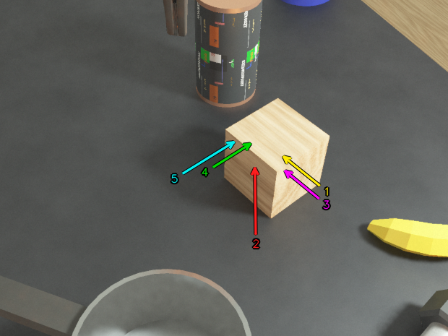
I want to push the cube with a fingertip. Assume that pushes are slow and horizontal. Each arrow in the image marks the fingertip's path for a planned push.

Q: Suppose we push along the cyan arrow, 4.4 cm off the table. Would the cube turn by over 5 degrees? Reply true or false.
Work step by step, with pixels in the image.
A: The push goes from (183, 173) to (233, 142).
In the image, it goes mostly right.
The center of mass is at (274, 157). Projected to the push's height, it's at (275, 148).
The push's line passes above the center of mass.
Pushing right, above the center of mass, turns it clockwise.
Answer: true
